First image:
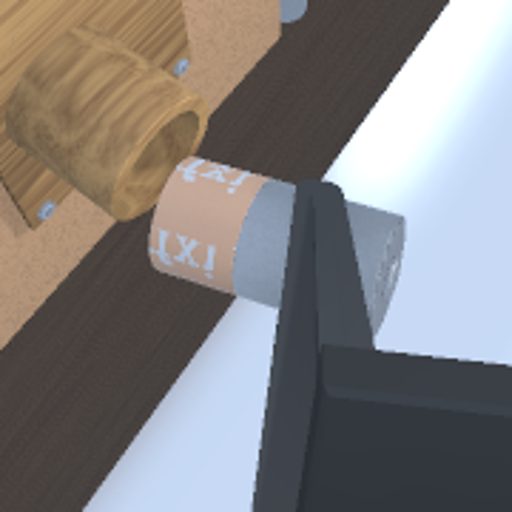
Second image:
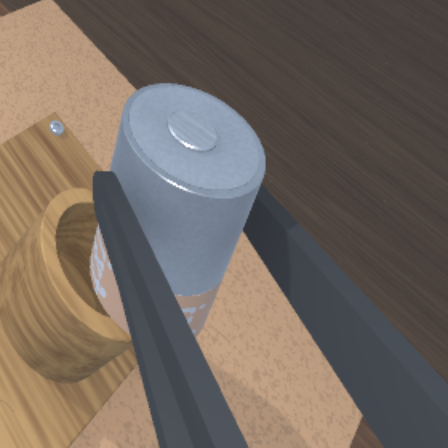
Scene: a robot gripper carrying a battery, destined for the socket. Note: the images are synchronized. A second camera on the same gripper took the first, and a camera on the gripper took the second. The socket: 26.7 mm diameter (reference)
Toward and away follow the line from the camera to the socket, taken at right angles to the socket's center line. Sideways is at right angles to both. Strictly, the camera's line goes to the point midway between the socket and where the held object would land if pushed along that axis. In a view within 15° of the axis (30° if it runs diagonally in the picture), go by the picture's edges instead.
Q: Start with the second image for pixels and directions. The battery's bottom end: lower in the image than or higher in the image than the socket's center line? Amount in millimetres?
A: lower, 9.4 mm
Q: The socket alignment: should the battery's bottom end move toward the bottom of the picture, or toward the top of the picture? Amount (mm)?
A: up, 9.4 mm
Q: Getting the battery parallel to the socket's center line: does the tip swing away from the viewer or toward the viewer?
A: toward
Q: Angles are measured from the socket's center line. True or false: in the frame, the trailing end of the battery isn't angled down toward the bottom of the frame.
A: True
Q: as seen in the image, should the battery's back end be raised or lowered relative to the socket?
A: it should be lowered.
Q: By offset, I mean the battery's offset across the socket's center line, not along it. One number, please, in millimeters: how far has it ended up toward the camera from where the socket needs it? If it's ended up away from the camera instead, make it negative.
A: +3.3 mm
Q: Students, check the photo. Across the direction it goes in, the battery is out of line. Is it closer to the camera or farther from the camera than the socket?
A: Closer
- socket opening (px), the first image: (162, 159)
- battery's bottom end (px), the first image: (176, 212)
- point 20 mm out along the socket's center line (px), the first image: (228, 206)
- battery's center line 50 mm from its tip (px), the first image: (389, 277)
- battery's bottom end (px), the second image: (146, 282)
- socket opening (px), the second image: (103, 256)
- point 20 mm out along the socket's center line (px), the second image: (140, 221)
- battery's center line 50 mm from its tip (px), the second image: (191, 133)
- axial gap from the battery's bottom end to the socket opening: 12.6 mm
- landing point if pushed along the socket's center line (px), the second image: (121, 302)
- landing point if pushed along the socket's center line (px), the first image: (134, 181)
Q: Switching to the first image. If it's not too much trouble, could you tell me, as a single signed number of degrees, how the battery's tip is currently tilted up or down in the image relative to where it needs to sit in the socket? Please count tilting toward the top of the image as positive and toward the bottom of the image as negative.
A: -18°
